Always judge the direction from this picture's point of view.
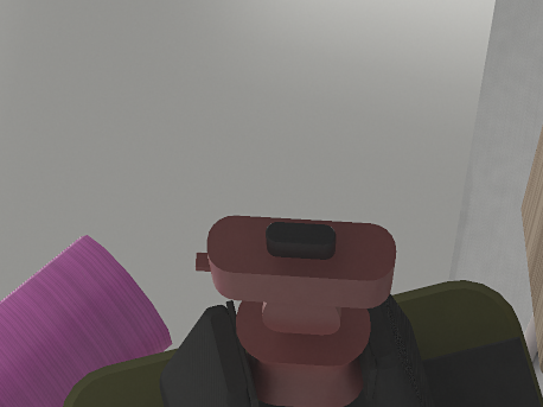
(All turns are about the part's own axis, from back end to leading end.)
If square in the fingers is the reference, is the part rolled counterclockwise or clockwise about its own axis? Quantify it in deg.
clockwise, 18°
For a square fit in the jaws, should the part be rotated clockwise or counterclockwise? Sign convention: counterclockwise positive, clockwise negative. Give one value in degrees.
18
